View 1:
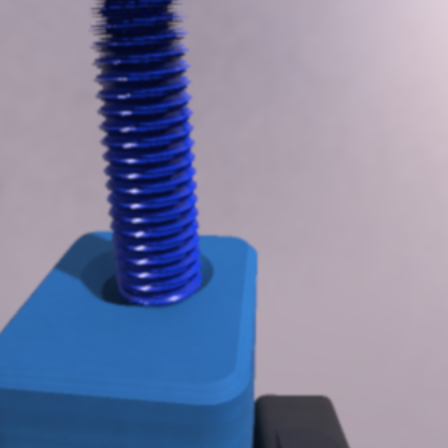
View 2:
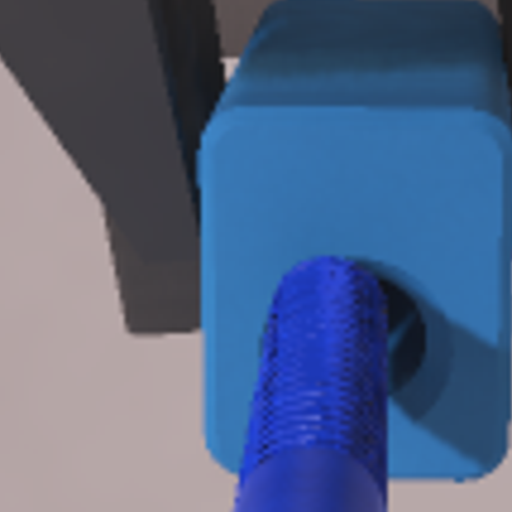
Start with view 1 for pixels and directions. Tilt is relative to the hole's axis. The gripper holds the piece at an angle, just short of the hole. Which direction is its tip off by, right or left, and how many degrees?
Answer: Right, 2 degrees
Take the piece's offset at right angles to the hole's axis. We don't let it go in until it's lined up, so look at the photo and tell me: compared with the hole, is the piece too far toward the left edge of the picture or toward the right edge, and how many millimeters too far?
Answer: Toward the right edge, 1.1 mm
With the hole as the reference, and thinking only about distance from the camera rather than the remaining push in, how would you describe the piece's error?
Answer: Closer to the camera than the target
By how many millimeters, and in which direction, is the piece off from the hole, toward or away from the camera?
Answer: 3.4 mm toward the camera
